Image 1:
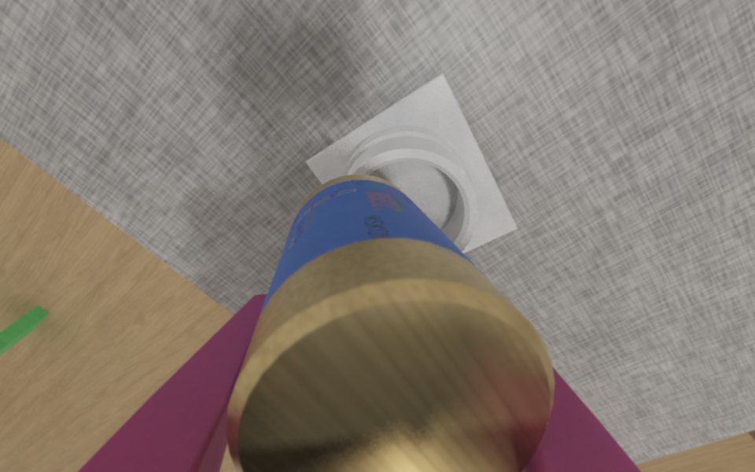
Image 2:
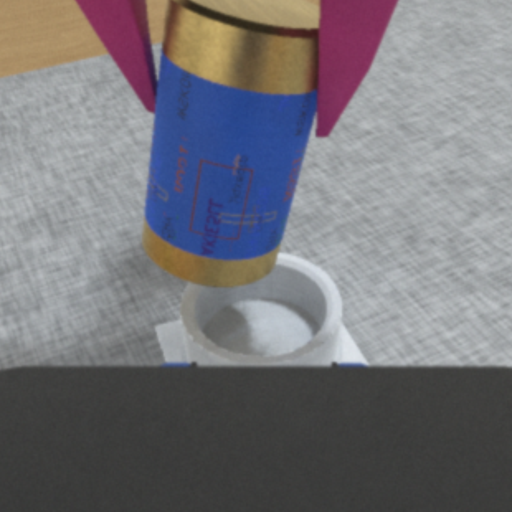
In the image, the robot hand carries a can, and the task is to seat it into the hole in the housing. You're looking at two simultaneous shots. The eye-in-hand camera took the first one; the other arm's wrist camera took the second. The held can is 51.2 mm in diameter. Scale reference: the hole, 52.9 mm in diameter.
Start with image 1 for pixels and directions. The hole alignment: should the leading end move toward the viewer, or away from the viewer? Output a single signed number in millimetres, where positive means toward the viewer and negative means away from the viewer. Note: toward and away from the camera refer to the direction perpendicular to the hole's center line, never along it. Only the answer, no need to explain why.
-0.7

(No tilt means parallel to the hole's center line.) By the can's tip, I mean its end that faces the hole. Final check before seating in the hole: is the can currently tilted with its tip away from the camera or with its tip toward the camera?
It is tilted with its tip 10° away from the camera.

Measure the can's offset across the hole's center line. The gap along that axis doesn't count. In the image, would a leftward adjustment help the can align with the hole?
No
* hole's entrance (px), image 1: [406, 219]
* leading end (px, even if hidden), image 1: [357, 238]
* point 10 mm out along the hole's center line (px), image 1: [406, 229]
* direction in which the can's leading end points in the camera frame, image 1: [-0.13, -0.33, 0.93]
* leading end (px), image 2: [209, 249]
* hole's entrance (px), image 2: [260, 302]
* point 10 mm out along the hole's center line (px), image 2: [260, 283]
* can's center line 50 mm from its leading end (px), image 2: [232, 124]
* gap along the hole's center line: 22.1 mm
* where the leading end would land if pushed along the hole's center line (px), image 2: [213, 292]
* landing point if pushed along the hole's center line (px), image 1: [362, 214]
